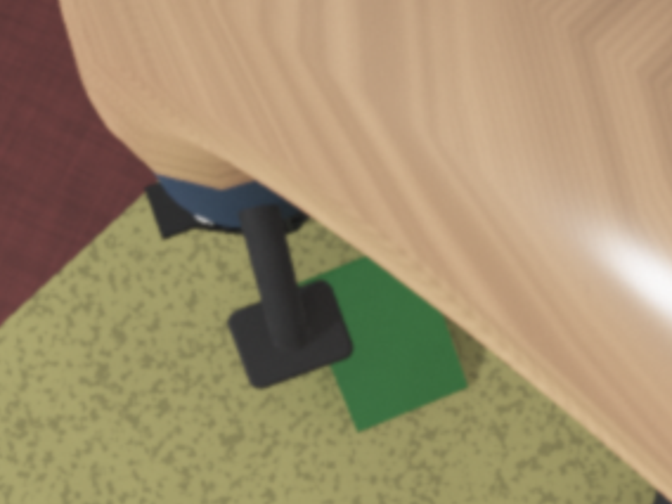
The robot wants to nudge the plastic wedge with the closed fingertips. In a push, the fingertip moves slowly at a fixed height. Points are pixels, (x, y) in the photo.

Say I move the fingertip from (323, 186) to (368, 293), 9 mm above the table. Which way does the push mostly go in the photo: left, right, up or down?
down

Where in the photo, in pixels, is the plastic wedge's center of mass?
(377, 320)

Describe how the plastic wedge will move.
It slides along with almost no turn.
